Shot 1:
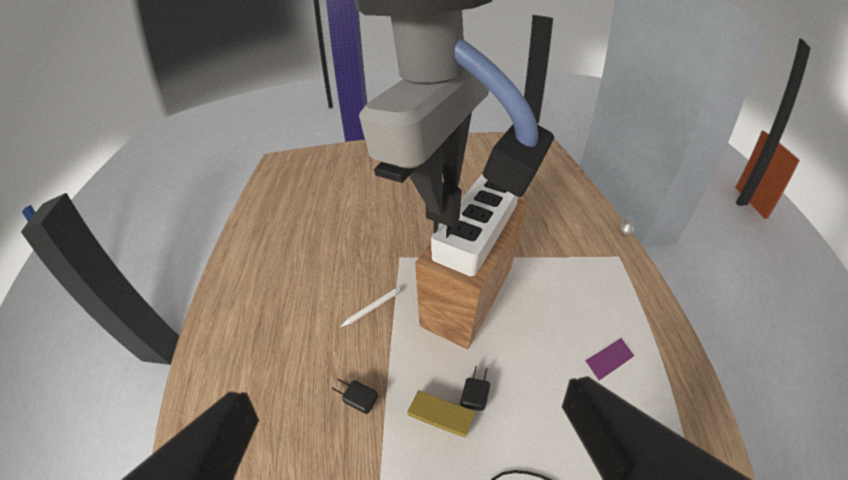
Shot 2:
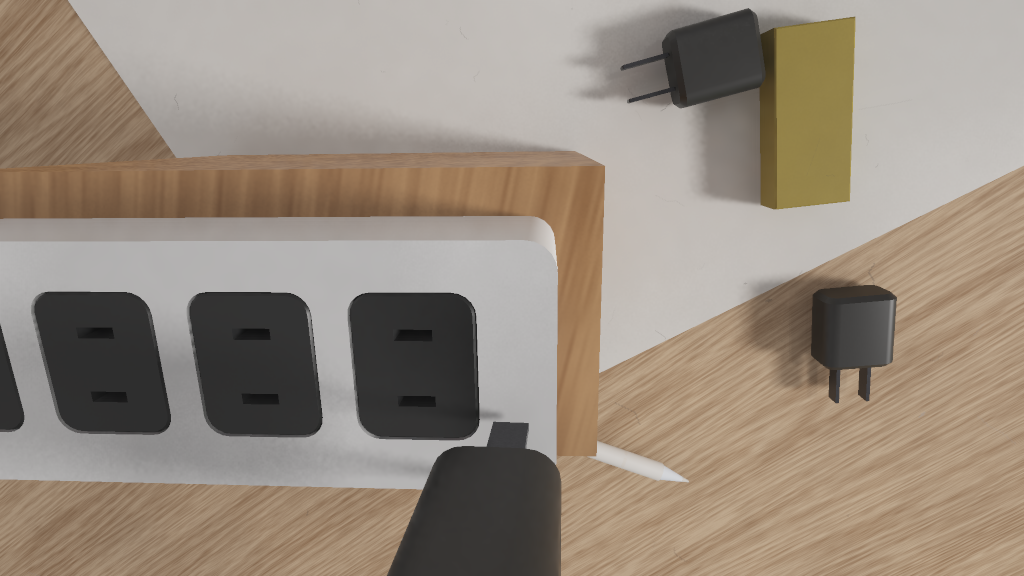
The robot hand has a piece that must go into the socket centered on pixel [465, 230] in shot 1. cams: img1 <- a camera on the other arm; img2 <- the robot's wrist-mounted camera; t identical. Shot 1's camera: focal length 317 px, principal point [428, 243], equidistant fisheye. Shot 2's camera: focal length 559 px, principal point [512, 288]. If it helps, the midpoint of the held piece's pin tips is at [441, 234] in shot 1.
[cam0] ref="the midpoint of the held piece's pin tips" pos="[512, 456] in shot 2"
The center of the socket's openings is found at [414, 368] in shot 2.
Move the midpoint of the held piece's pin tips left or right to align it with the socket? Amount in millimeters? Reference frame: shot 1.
22 mm right
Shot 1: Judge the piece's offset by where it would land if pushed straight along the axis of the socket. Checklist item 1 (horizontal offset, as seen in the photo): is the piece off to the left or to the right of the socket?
Left
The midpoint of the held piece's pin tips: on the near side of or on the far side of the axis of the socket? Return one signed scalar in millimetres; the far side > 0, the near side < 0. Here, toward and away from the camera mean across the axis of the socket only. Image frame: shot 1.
-9
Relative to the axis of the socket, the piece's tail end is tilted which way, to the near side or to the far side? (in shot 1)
Far side
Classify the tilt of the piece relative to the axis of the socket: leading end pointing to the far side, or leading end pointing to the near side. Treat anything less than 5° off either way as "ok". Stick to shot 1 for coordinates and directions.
ok
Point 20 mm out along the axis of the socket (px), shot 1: [467, 213]
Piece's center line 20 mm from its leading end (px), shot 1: [442, 216]
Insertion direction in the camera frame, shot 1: [0.01, 0.71, 0.70]
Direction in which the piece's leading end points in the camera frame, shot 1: [0.00, 0.74, 0.67]
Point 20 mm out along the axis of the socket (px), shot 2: [383, 424]
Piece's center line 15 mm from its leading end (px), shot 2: [501, 510]
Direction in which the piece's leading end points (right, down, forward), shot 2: [0.11, -0.27, 0.96]
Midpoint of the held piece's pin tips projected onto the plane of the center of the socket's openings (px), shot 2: [512, 450]
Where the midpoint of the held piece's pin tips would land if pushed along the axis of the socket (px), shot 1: [441, 235]
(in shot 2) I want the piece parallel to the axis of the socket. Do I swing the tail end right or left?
Right
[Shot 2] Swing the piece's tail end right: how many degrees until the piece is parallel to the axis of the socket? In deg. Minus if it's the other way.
+3
